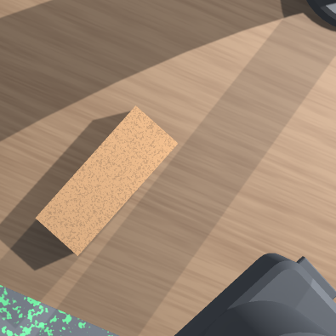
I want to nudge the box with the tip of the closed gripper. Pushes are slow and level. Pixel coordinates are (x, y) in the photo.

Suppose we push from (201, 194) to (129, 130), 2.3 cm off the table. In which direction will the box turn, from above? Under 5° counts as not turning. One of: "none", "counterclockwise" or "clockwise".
counterclockwise
